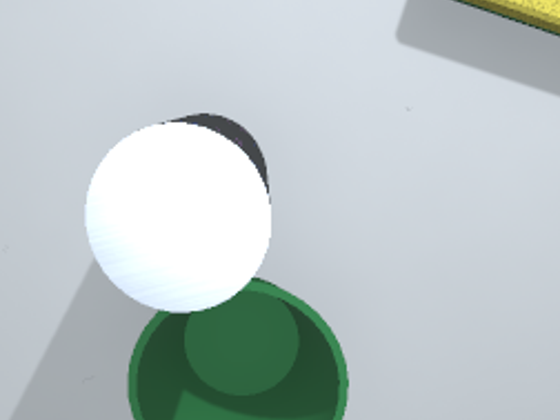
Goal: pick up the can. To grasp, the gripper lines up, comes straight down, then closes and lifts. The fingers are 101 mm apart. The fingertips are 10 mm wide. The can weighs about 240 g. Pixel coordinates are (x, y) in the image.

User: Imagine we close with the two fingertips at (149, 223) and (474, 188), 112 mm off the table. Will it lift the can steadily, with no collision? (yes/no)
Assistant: no
